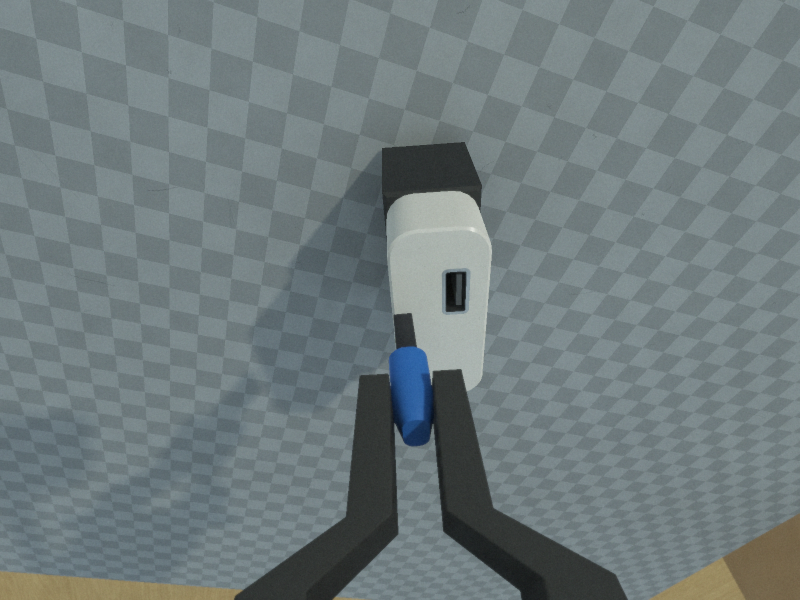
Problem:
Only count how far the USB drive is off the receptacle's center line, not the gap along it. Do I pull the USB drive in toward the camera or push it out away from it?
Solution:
Pull it in toward the camera, 5.7 mm.

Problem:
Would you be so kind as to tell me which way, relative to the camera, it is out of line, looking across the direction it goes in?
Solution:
Away from the camera

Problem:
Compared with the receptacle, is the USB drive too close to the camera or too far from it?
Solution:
Too far

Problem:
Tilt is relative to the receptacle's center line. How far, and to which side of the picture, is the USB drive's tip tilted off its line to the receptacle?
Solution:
3° to the left

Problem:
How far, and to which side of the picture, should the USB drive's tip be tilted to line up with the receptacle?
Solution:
3° to the right

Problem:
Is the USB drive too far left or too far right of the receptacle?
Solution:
left

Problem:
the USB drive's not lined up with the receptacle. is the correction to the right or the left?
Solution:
to the right

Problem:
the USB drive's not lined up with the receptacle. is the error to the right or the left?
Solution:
to the left
